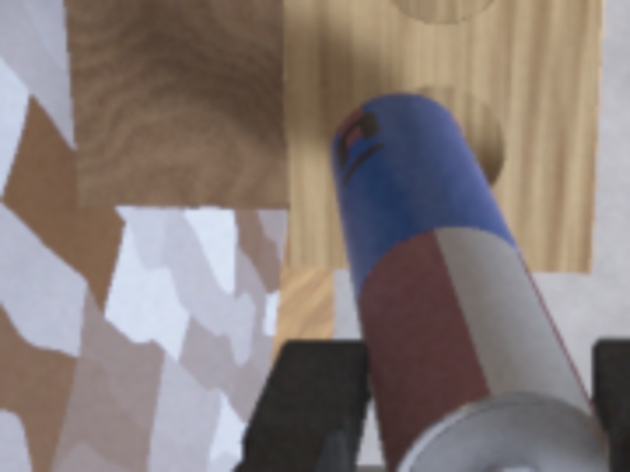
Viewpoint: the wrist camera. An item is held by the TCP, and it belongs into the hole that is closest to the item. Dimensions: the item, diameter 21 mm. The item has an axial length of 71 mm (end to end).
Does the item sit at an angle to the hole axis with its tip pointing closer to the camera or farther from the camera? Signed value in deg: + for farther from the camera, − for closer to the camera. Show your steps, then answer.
Tip at (398, 155)
50 mm back along its center line: (462, 353)
If it were straight, that would be at (355, 281)
The difference has a component of 51.8 px farther from the camera
At about 8.68 px/mm, that's 51.8 / 8.68 = 6.0 mm
Its rear end leans asin(6.0 / 50) = 7° that way, so its tip points closer to the camera
=> -7
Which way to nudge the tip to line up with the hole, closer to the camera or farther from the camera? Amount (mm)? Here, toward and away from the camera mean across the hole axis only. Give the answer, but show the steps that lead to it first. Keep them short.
Tip at (398, 155), hole at (438, 150)
Gap along the axis ≈ 11.3 mm
Pushed straight in, it lands at (404, 136)
Its miss has a component of 4.3 px closer to the camera
Scale that way ≈ 5.85 px/mm
Offset = 4.3 / 5.85 = 0.7 mm
=> 0.7 mm farther
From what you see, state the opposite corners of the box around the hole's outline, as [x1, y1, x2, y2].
[372, 85, 505, 213]
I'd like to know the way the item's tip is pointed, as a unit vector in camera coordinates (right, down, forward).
[-0.21, -0.40, 0.89]
